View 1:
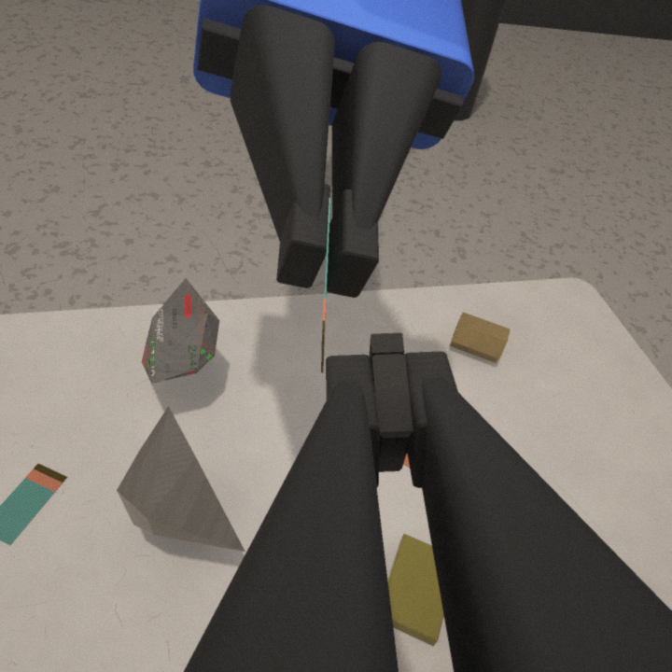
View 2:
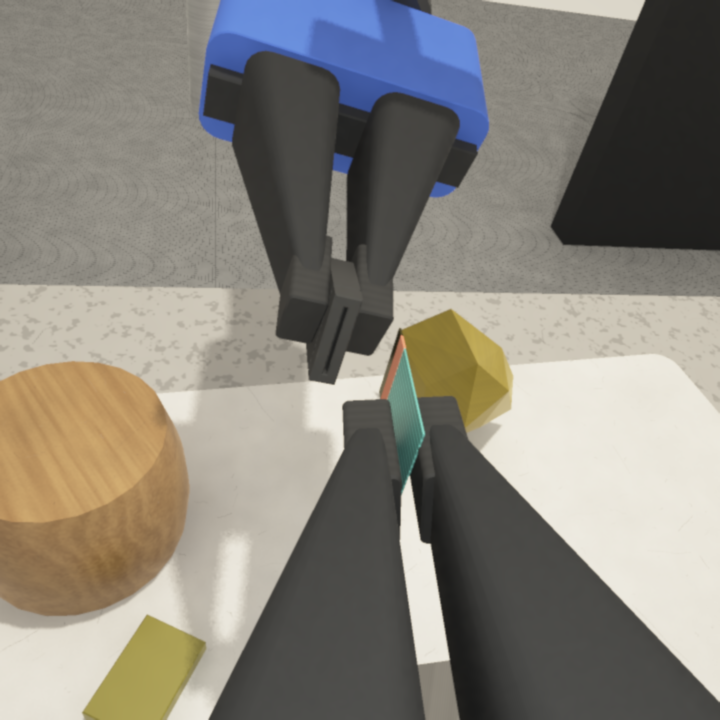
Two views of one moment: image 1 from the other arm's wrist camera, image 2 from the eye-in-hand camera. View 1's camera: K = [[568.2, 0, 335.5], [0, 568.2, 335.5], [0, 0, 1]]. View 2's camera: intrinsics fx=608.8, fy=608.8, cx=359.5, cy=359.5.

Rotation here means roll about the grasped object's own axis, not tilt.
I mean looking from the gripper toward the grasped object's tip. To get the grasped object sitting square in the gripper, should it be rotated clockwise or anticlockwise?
Anticlockwise
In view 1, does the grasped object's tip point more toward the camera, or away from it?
Toward
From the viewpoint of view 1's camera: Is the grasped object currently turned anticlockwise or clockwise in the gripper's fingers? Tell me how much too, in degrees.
15 degrees anticlockwise
